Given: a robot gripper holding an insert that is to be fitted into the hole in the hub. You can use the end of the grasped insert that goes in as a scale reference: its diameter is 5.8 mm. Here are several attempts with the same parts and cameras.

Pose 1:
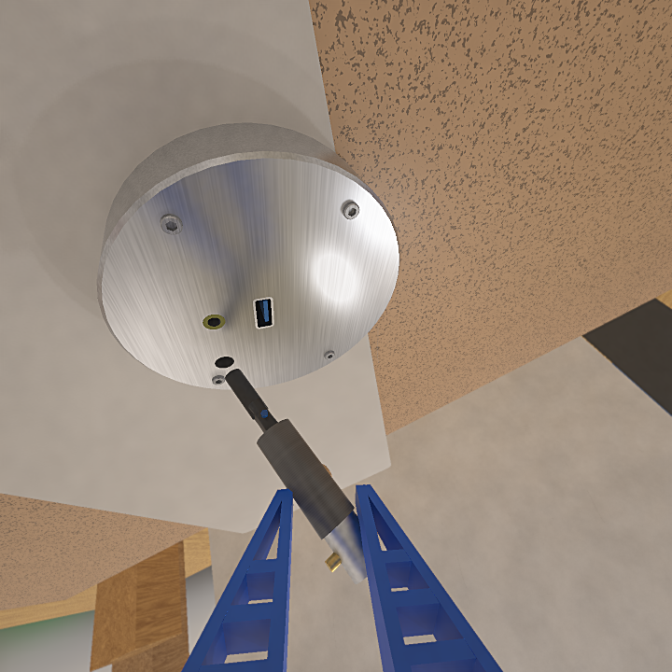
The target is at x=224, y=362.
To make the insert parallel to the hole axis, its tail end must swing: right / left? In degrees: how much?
21 deg left

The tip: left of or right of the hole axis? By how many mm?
1.9 mm right

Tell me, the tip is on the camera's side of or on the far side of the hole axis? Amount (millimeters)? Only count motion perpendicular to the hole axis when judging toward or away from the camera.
8.1 mm to the camera's side

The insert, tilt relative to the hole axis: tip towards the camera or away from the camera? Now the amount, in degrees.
7 deg towards

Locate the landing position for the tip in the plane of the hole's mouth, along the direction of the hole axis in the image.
x=227, y=347

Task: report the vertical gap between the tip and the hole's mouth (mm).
12.0

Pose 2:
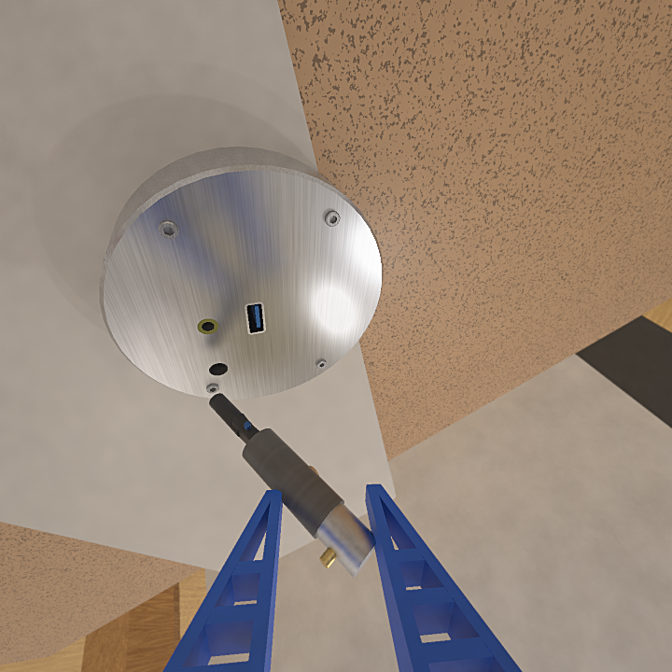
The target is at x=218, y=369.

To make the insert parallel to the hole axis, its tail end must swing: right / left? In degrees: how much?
26 deg left

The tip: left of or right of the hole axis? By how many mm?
2.2 mm left

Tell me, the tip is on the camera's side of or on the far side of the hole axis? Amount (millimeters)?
0.2 mm to the camera's side

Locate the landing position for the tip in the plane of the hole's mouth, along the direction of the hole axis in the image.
x=212, y=370

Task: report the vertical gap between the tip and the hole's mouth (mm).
14.7

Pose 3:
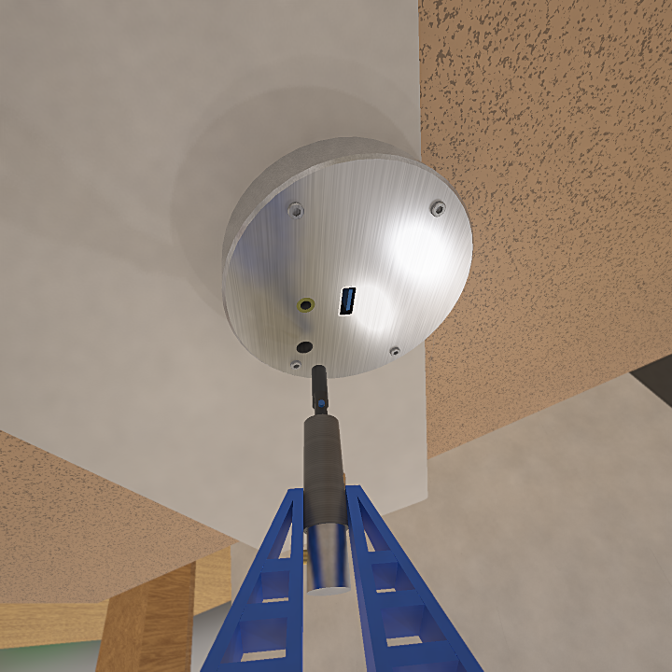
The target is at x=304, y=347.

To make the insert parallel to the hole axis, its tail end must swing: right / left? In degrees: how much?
10 deg right

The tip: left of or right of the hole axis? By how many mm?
3.1 mm right

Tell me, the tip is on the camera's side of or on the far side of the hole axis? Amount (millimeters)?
1.7 mm to the far side

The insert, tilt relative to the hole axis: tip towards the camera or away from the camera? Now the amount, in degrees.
2 deg away

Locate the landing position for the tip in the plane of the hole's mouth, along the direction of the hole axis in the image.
x=312, y=348

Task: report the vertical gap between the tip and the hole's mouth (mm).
12.0

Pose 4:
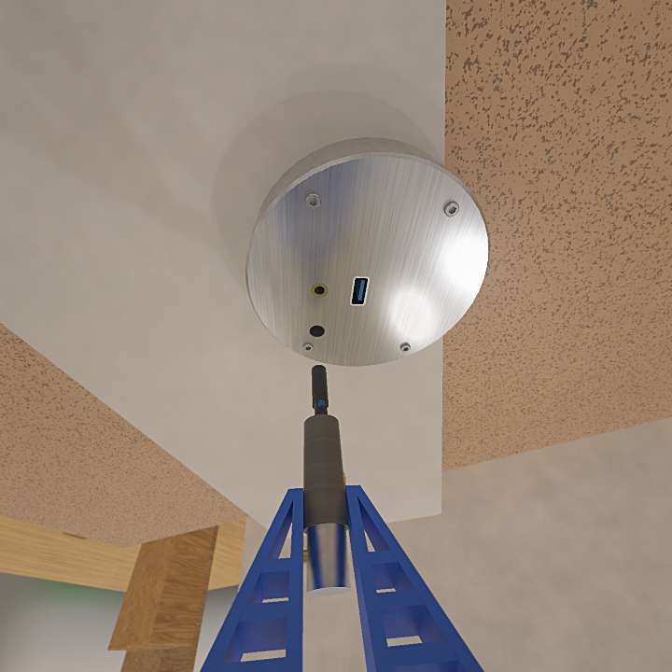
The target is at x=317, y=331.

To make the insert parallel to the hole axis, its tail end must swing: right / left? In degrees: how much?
0 deg

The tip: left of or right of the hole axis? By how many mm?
0.0 mm

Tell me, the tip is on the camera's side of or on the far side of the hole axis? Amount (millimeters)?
0.0 mm

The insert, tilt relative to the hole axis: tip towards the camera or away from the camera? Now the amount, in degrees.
0 deg

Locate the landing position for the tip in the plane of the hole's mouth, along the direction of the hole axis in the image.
x=317, y=331

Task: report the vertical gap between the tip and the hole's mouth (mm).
22.5
